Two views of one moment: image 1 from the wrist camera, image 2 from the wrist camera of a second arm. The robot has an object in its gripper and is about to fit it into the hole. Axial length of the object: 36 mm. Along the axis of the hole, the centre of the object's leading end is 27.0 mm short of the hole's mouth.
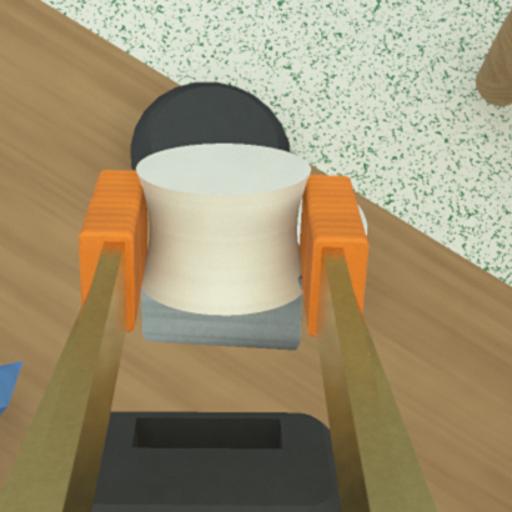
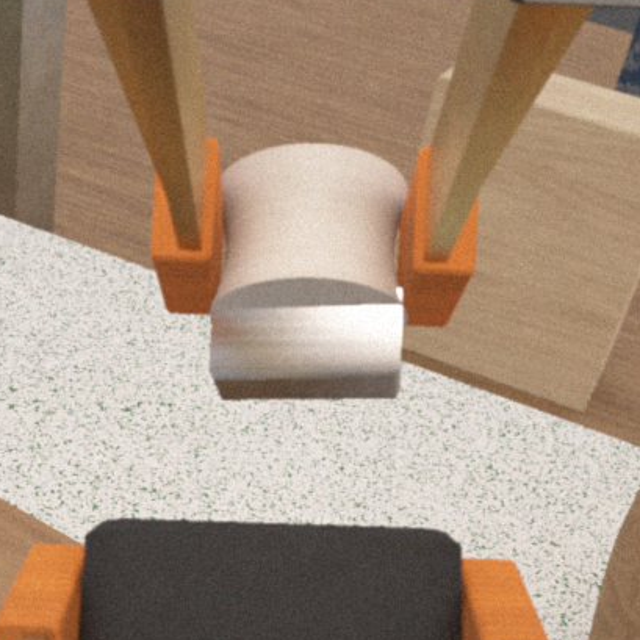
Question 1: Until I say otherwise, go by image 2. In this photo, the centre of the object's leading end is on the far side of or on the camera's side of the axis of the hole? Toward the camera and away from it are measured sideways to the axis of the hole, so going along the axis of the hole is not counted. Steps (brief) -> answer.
Image 2: leading end at (305, 389), hole at (278, 554)
Image 1: leading end at (223, 334), hole at (207, 432)
Let g be the gap along the axis, d the offset away from image 2's camera, and s the offset to the right in image 2
s ≈ 3.7 mm
In image 2 it looks 27.6 mm out along the axis: 0.98 g - 0.2 d = 27.6
In image 1 it looks 19.1 mm out along the axis: 0.82 g + 0.57 d - 0.03 s = 19.1
Solving: g = 27.1 mm, d = -5.3 mm
Final answer: Camera's side
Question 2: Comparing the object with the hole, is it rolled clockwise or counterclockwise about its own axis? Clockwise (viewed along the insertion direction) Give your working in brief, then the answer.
Across its leading end, its midline runs from (217, 390) to (395, 388)
Matched to the hole, that would run from (216, 386) to (395, 392)
So it's rolled about 6° clockwise
Final answer: Clockwise
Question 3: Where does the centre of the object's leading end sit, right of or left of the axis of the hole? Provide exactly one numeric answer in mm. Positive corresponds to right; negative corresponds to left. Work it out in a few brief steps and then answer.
Leading end at (305, 389), hole at (278, 554)
Gap along the axis ≈ 27.0 mm
Pushed straight in, it lands at (301, 548)
Its miss has a component of 22.4 px right
Scale that way ≈ 6.11 px/mm
Offset = 22.4 / 6.11 = 3.7 mm
Final answer: 3.7
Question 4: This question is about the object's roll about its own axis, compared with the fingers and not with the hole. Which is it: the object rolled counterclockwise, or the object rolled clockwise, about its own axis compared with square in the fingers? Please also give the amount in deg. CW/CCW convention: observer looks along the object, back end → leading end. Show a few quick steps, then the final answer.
Across its leading end, its midline runs from (217, 390) to (395, 388)
Square in the fingers, that would run from (216, 386) to (395, 392)
So it's rolled about 6° clockwise
Final answer: 6° clockwise
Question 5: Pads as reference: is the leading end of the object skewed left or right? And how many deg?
1° right
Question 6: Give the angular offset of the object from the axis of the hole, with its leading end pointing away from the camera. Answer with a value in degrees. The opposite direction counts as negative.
-1
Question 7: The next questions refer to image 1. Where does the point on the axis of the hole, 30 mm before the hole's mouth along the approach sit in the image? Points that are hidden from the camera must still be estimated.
(206, 308)
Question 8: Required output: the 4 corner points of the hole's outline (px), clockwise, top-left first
(136, 417), (280, 418), (282, 449), (131, 447)
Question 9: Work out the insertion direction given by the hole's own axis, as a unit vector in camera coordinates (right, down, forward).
[0.01, 0.95, 0.31]
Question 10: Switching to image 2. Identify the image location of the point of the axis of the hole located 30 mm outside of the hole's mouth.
(284, 383)
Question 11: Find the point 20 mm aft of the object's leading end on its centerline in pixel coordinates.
(309, 278)
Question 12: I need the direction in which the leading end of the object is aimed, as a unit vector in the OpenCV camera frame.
[-0.04, 0.97, -0.22]
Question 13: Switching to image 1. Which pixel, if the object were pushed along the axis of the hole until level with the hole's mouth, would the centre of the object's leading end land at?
(223, 448)
